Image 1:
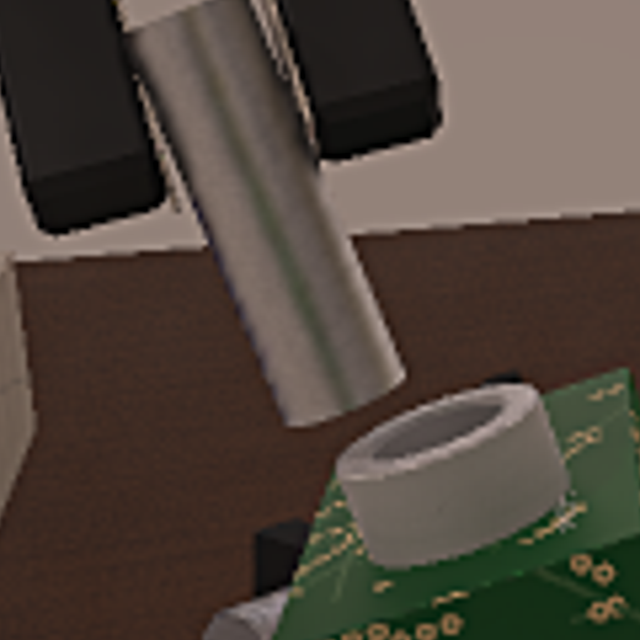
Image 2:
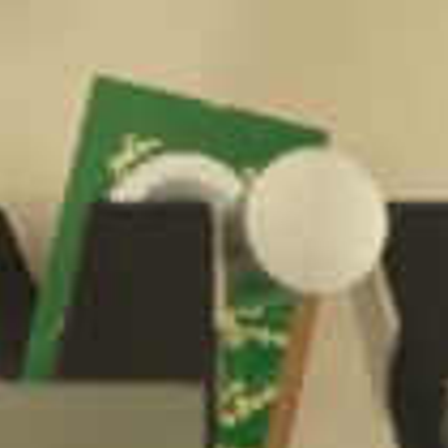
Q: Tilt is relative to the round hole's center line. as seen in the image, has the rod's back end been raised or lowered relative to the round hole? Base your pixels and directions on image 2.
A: it's been lowered.

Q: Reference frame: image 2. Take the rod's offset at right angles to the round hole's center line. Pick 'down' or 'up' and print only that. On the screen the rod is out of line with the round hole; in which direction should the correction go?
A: up

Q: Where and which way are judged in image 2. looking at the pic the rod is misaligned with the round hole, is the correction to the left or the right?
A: to the left

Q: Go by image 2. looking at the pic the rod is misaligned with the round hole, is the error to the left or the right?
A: to the right

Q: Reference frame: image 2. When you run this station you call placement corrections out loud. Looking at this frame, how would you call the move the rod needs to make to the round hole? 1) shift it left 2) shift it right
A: 1
